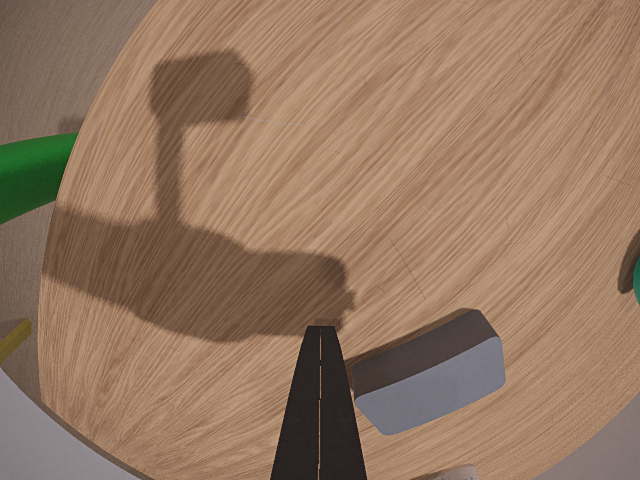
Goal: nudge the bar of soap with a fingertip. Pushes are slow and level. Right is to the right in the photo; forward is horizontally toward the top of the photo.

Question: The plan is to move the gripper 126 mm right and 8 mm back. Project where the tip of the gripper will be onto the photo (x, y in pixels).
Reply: (522, 327)

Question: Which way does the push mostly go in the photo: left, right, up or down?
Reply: right

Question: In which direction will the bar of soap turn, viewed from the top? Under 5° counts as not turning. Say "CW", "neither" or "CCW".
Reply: CW

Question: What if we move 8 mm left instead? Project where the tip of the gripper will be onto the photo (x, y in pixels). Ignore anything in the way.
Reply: (305, 332)

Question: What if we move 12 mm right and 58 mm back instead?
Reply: (340, 399)
